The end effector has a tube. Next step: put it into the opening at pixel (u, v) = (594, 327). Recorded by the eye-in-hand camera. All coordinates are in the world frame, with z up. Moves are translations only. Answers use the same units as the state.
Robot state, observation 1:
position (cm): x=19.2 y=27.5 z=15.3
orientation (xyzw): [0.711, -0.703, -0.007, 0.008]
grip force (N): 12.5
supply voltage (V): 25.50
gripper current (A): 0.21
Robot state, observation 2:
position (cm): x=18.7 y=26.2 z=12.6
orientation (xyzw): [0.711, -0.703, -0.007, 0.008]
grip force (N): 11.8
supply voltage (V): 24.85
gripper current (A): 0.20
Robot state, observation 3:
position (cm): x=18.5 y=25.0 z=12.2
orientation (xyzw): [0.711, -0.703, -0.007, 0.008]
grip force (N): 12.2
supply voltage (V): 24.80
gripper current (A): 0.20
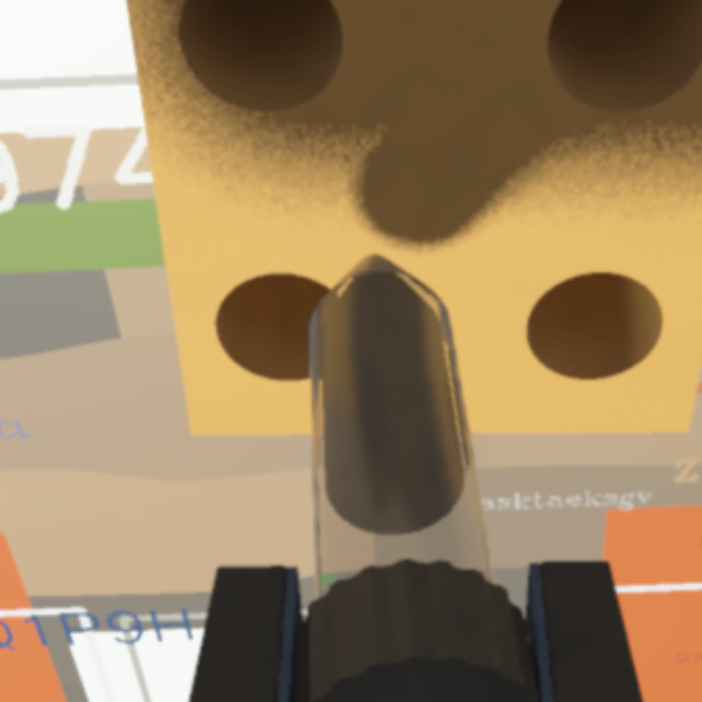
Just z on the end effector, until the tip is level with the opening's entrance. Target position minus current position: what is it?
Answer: x=0.0 y=0.0 z=-0.9

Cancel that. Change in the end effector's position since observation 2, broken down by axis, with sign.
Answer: x=-0.2 y=-1.2 z=-0.4

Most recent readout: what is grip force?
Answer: 12.2 N

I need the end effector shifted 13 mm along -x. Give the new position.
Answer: x=17.2 y=25.0 z=12.2
